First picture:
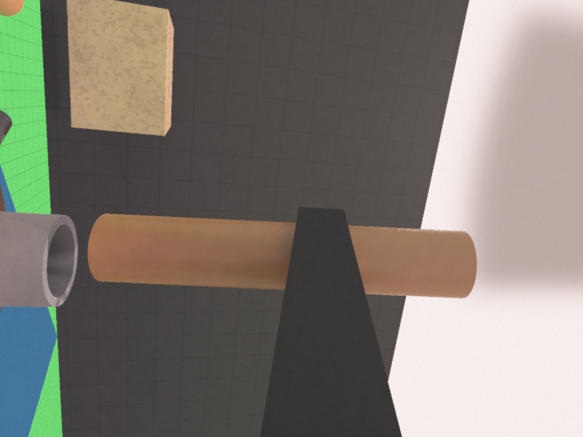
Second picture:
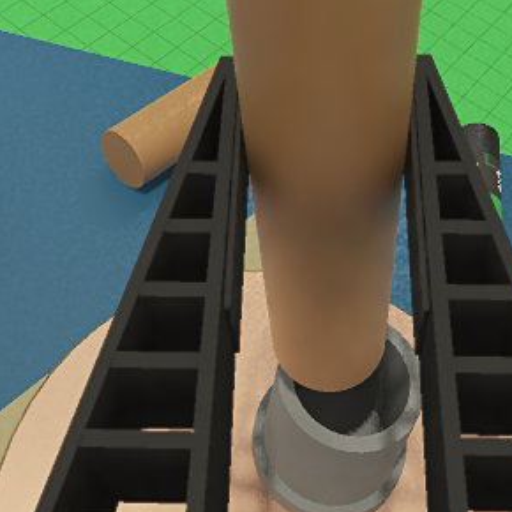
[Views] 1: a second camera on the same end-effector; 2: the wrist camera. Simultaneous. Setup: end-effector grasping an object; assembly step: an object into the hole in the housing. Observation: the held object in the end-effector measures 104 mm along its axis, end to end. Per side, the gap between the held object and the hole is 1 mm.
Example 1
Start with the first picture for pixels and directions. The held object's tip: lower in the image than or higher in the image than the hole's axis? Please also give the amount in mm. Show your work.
Leading end at x=104, y=247, hole at x=61, y=260
Gap along the axis ≈ 12.5 mm
Pushed straight in, it lands at x=57, y=245
Its miss has a component of 15.0 px up in the image
Scale that way ≈ 3.47 px/mm
Offset = 15.0 / 3.47 = 4.3 mm
Answer: higher, 4.3 mm
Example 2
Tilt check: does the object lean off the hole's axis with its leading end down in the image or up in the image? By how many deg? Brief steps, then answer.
Leading end at x=104, y=247
50 mm back along its center line: x=276, y=255
If it were straight, that would be at x=274, y=254
The difference has a component of 1.7 px down in the image
At about 3.32 px/mm, that's 1.7 / 3.32 = 0.5 mm
Its back end leans asin(0.5 / 50) = 1° that way, so its leading end points up in the image
Answer: up, 1 degree
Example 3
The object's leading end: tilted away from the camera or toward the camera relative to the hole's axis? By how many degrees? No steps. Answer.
away, 10 degrees
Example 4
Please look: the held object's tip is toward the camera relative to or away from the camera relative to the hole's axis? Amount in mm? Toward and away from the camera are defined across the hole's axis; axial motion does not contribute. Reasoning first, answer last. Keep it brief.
The first picture: leading end at x=104, y=247, hole at x=61, y=260
The second picture: leading end at x=328, y=334, hole at x=351, y=377
Let g be the gap along the axis, d the offset away from the first picture's camera, and s the offset downward in the first picture
s ≈ -4.3 mm
In the first picture it looks 10.4 mm out along the axis: 0.95 g + 0.32 d + 0.01 s = 10.4
In the second picture it looks -6.1 mm across the axis (right is positive): 0.62 d + 0.79 s = -6.1
Solving: g = 12.5 mm, d = -4.4 mm
Answer: toward, 4.4 mm
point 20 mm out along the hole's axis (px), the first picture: x=133, y=262
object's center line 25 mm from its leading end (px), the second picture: x=327, y=271
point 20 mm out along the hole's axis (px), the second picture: x=370, y=323
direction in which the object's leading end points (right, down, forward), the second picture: [0.06, 0.61, 0.79]
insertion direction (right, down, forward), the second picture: [-0.10, 0.69, 0.72]
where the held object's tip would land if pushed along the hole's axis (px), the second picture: x=318, y=367
